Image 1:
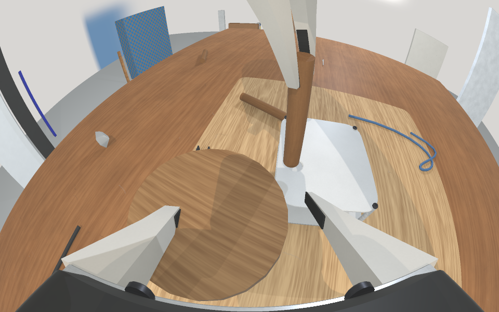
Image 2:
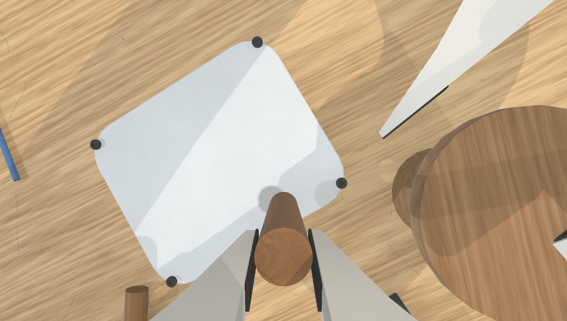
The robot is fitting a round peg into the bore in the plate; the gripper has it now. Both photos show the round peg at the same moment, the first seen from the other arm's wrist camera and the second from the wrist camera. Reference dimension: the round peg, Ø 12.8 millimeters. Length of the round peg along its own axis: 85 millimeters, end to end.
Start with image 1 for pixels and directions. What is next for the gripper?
Tilt the round peg's back end 2.8° to the right and 5.3° away from the viewer, pivoting on its tip. Shift the round peg 4.0 mm to the right and 5.8 mm away from the viewer. Then slide it straight in.
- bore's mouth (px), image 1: [295, 164]
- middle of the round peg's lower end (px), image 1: [291, 160]
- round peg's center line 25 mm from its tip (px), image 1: [294, 139]
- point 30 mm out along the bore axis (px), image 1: [301, 139]
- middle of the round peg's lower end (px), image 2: [283, 205]
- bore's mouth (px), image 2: [271, 199]
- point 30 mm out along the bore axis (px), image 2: [261, 207]
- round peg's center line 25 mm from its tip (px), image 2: [283, 214]
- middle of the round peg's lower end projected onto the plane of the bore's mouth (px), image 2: [285, 203]
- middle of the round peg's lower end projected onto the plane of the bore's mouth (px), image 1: [289, 168]
